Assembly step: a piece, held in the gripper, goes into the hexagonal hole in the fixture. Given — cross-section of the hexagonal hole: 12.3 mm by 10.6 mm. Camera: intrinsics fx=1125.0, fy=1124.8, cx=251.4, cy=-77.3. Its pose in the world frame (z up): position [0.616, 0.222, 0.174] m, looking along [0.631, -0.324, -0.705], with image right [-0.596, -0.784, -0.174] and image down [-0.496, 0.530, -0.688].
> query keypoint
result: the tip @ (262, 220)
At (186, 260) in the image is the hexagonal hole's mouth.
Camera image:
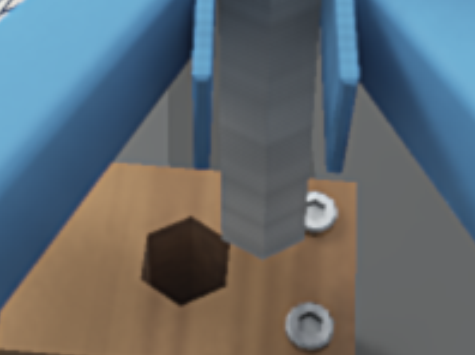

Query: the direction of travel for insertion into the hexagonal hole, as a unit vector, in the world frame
[0.14, 0.16, -0.98]
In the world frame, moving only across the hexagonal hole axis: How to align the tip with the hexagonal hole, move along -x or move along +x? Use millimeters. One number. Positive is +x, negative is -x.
6
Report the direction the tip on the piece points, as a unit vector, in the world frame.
[0.03, 0.20, -0.98]
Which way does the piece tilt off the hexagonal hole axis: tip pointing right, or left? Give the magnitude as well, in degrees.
Right, 1°
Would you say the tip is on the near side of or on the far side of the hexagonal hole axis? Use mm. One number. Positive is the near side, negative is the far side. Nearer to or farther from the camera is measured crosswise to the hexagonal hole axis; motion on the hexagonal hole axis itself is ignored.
1
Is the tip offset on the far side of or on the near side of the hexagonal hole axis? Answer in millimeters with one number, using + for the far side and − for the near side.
-1
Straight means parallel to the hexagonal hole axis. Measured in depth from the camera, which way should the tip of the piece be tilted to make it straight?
Away from the camera
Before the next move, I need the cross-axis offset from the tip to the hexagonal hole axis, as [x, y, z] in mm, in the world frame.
[6.0, 6.7, 1.9]
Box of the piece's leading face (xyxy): [221, 184, 304, 259]
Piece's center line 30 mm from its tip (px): (267, 43)
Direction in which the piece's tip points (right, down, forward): [-0.01, 0.76, 0.64]
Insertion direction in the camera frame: [-0.03, 0.69, 0.73]
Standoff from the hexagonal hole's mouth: 12 mm
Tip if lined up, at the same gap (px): (185, 214)
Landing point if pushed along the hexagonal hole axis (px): (259, 266)
